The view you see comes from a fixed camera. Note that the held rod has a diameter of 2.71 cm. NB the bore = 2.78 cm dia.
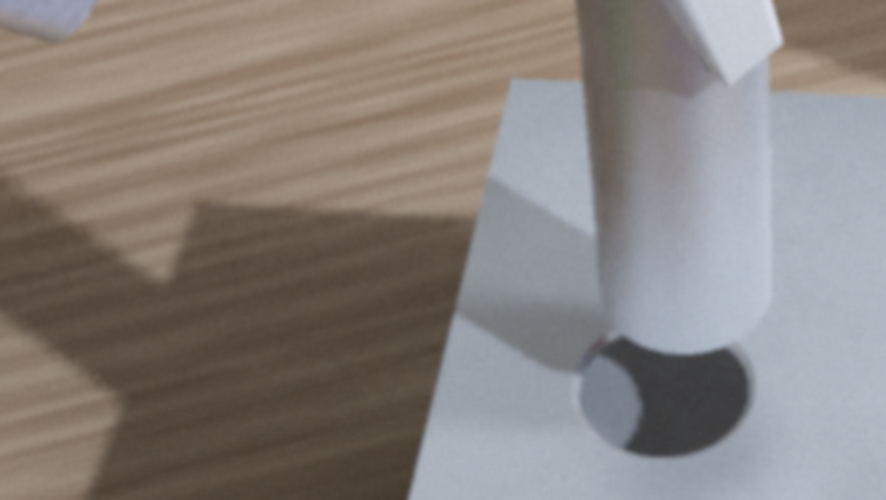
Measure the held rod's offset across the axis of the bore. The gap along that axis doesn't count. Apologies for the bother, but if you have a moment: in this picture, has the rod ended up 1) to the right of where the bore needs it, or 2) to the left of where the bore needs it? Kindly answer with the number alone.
1
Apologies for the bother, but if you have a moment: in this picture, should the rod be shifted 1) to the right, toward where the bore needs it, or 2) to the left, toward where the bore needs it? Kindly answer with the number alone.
2
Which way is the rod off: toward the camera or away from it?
Away from the camera, 2.4 mm.
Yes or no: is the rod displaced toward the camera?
No
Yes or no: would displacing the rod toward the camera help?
Yes
